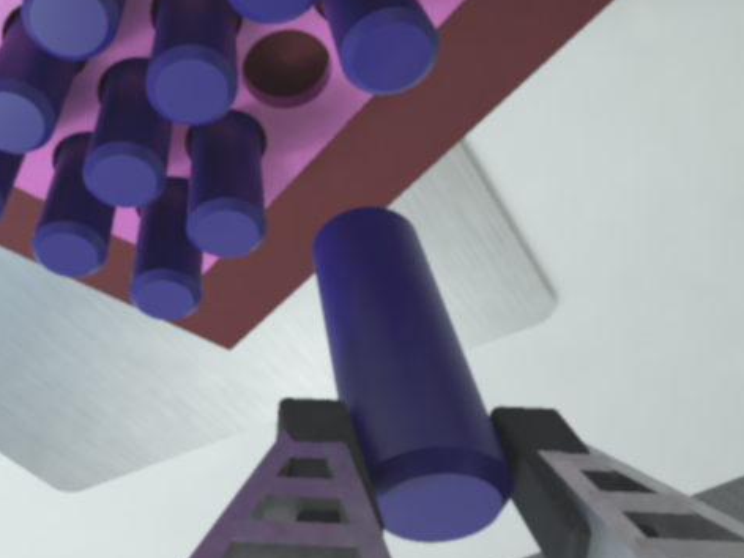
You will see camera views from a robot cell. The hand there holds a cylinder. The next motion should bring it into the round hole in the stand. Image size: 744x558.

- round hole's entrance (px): (286, 70)
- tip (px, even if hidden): (362, 241)
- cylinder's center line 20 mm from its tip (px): (386, 325)
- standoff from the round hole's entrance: 61 mm
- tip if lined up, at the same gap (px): (314, 236)
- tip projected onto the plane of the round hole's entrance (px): (320, 74)
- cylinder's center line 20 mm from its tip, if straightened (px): (385, 330)
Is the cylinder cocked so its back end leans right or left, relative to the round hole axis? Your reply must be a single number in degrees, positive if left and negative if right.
-1
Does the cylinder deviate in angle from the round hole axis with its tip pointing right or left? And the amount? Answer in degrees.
1° left
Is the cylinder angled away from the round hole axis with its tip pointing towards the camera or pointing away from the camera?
away
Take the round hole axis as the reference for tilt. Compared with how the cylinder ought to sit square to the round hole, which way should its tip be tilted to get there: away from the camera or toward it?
Toward it
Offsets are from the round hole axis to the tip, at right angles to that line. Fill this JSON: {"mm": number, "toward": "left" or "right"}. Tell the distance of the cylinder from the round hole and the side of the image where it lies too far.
{"mm": 8, "toward": "right"}
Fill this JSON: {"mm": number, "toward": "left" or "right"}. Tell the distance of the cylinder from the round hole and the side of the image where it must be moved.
{"mm": 8, "toward": "left"}
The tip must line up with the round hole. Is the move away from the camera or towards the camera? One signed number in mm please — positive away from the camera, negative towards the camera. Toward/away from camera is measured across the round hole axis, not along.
-3
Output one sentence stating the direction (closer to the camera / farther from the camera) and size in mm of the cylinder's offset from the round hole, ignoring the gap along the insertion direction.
The cylinder is 3 mm farther from the camera.
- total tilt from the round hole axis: 3°
